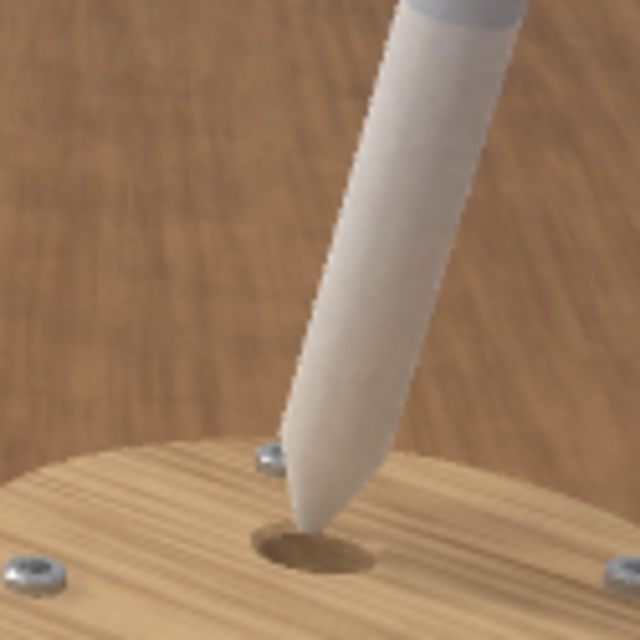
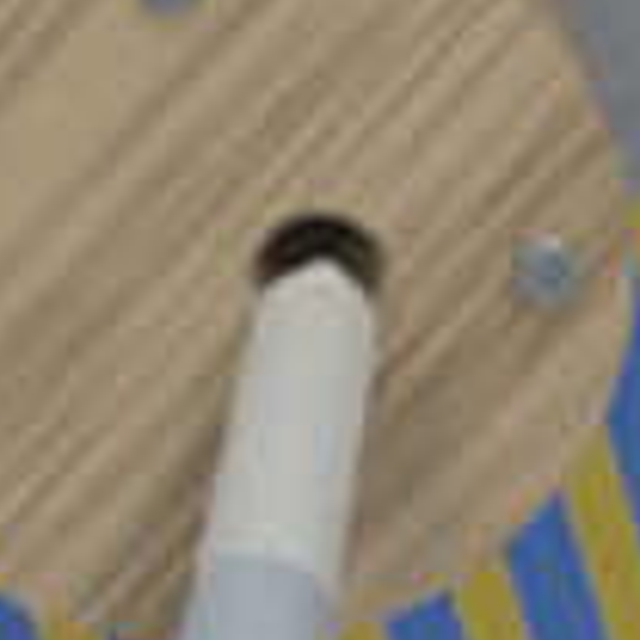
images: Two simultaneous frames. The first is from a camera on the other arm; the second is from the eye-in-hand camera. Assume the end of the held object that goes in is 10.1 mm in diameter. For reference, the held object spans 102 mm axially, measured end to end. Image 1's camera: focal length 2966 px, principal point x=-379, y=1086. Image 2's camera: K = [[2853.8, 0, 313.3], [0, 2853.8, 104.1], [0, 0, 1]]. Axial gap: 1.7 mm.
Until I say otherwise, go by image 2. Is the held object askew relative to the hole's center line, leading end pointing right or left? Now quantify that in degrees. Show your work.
Leading end at x=324, y=274
50 mm back along its center line: x=260, y=612
If it were straight, that would be at x=344, y=562
The difference has a component of 87.3 px left
At about 14.46 px/mm, that's 87.3 / 14.46 = 6.0 mm
Its rear end leans asin(6.0 / 50) = 7° that way, so its leading end points right
=> 7° right
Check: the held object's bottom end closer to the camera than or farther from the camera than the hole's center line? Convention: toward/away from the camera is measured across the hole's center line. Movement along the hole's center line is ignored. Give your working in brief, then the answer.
Image 2: leading end at x=324, y=274, hole at x=319, y=277
Image 1: leading end at x=309, y=528, hole at x=317, y=547
Let g be the gap along the axis, d the offset away from image 2's camera, and s the offset to the right in image 2
s ≈ 0.5 mm
In image 2 it looks -0.2 mm out along the axis: 0.4 g + 0.92 d = -0.2
In image 1 it looks 1.6 mm out along the axis: 0.92 g + 0.09 d + 0.37 s = 1.6
Solving: g = 1.6 mm, d = -0.9 mm
=> Closer
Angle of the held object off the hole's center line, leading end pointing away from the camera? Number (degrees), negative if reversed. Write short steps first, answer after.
If it were straight, the held object would be seen about 23° from end-on
It's seen about 28° from end-on
Its rear end leans 28 - 23 = 5° farther from the camera, so its leading end points closer to the camera
=> -5
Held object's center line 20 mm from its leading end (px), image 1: x=365, y=335
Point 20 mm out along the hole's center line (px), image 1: x=352, y=343
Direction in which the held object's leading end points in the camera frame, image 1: [-0.10, 0.75, 0.65]
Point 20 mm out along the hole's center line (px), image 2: x=325, y=377
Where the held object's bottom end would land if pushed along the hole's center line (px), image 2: x=324, y=267
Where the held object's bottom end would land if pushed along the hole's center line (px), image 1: x=306, y=544
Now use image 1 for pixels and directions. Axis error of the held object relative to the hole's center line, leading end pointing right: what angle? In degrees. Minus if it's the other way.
-6
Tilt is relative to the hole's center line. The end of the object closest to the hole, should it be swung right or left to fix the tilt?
It should be swung right.
